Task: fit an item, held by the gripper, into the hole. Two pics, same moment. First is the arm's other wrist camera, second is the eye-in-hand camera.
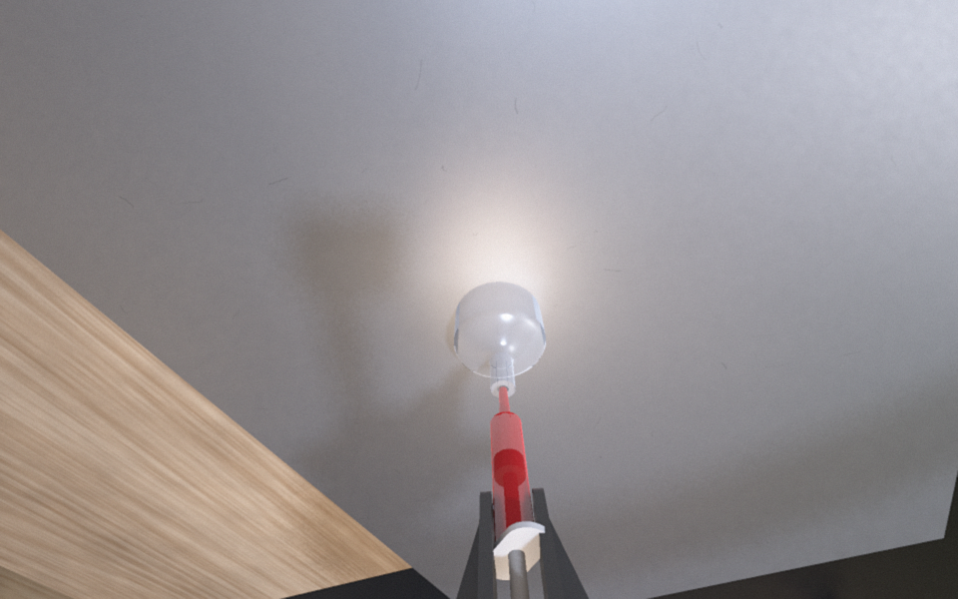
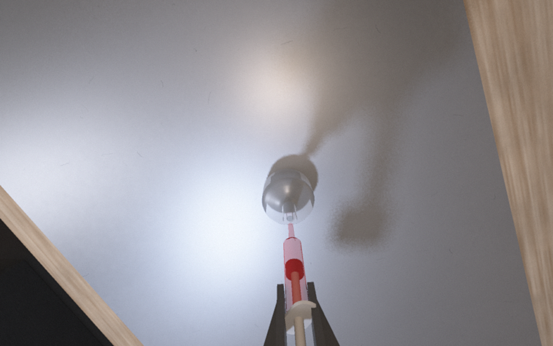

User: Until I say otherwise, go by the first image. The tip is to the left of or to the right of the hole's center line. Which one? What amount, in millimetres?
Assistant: left, 0.1 mm

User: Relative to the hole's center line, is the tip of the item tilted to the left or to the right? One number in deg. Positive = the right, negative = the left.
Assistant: -0.4

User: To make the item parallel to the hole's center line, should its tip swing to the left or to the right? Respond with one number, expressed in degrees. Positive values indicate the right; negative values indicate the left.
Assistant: 0.4

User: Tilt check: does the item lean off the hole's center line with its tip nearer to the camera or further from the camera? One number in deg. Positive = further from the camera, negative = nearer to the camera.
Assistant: 8.1

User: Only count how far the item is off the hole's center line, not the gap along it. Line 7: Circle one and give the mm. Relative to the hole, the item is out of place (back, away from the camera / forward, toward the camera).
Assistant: Forward, toward the camera, 2.7 mm

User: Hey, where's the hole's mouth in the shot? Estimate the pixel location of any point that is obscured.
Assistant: (503, 389)

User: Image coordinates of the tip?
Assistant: (502, 390)

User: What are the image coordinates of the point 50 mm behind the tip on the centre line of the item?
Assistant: (512, 512)

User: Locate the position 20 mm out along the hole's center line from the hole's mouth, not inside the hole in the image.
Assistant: (506, 433)

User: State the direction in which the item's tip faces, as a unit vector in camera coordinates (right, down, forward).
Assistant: [0.00, -0.44, 0.90]

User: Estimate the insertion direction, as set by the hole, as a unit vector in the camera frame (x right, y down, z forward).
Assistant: [-0.01, -0.57, 0.82]

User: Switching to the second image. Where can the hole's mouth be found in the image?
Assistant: (289, 218)

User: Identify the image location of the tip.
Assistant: (290, 224)

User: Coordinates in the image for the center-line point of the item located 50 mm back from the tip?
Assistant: (296, 295)

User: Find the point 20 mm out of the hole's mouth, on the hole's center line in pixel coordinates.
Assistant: (291, 236)

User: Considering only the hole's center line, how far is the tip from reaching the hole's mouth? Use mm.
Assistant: 2.8 mm

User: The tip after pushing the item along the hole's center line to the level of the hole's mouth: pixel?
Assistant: (290, 222)

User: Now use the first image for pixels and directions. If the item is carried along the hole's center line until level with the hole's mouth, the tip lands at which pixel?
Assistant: (502, 384)

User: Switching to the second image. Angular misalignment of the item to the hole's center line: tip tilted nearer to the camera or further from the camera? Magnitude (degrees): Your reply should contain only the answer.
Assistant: nearer, 8.1 deg
